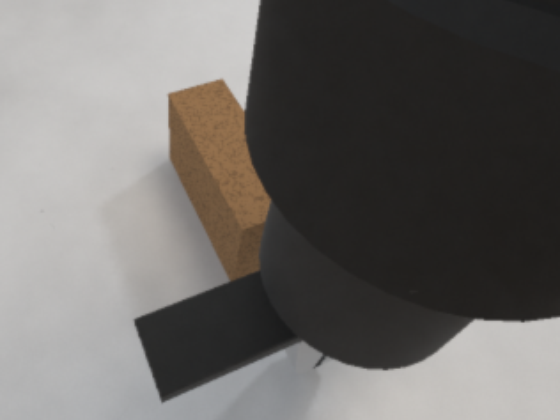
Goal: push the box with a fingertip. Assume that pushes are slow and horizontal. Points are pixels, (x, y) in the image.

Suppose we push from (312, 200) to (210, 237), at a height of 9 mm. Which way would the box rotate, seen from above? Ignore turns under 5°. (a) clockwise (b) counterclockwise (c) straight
a
